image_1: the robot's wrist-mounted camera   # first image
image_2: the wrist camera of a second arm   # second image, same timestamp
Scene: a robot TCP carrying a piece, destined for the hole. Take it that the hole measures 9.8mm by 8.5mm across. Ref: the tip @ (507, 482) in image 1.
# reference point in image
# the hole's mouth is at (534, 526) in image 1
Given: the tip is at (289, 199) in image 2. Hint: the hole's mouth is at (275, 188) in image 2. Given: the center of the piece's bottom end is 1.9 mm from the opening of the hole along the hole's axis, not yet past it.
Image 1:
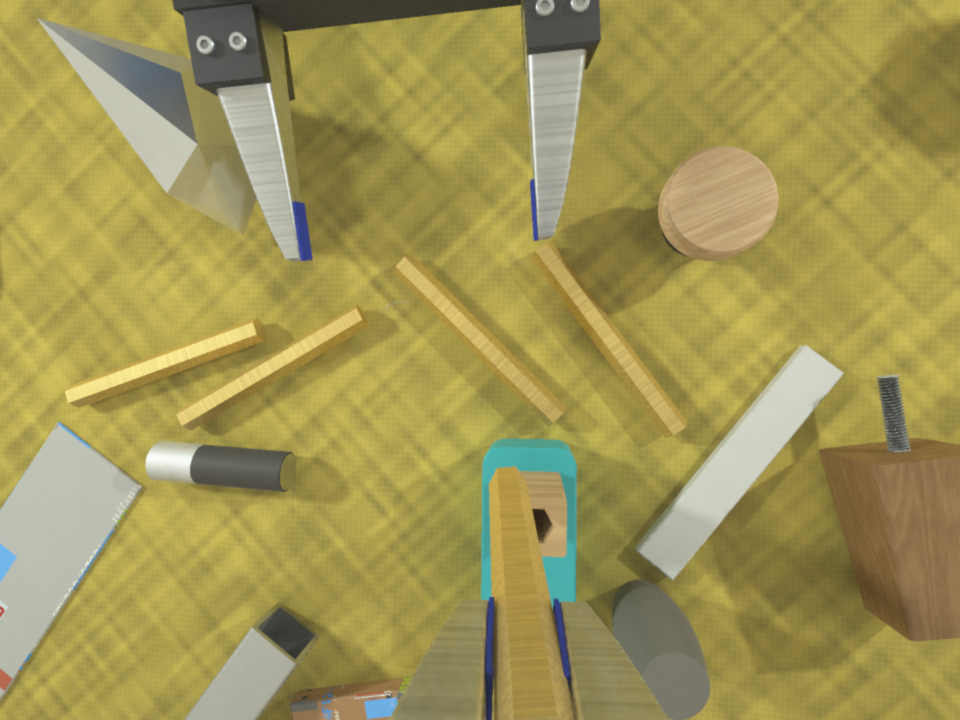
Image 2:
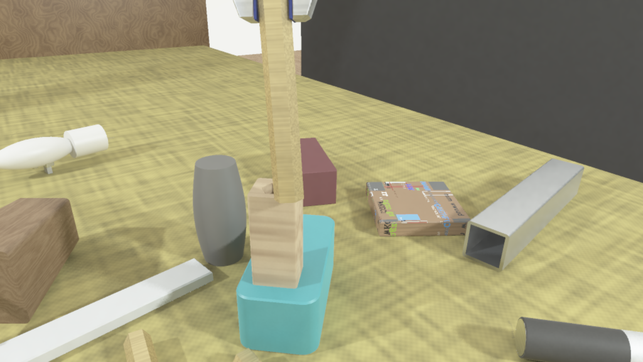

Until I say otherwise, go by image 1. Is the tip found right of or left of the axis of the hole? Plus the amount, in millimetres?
Left, 6.6 mm
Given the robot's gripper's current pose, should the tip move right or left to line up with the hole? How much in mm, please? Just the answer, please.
Right, 6.6 mm
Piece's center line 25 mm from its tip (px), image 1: (512, 528)
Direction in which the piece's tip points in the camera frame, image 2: [0.05, 0.97, 0.25]
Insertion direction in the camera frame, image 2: [-0.02, 0.91, 0.42]
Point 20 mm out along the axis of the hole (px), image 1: (534, 552)
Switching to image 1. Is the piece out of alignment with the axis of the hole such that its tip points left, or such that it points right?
Left
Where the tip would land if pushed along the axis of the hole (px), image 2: (289, 204)
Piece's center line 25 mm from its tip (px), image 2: (282, 117)
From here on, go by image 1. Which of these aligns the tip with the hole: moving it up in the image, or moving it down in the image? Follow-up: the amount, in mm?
Down, 11.2 mm
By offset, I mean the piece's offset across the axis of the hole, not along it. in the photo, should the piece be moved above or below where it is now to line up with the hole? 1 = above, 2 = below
2
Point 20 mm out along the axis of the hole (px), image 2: (274, 130)
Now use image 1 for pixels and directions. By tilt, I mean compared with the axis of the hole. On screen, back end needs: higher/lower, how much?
Higher, 10°
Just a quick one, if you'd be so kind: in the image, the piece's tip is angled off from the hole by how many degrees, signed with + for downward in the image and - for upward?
-10°
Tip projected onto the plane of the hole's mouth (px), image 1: (507, 481)
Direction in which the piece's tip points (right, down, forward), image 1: [0.01, -0.15, 0.99]
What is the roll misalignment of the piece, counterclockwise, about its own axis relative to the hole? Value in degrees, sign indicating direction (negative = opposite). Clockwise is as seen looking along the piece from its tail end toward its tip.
+5
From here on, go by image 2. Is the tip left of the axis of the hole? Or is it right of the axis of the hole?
Right
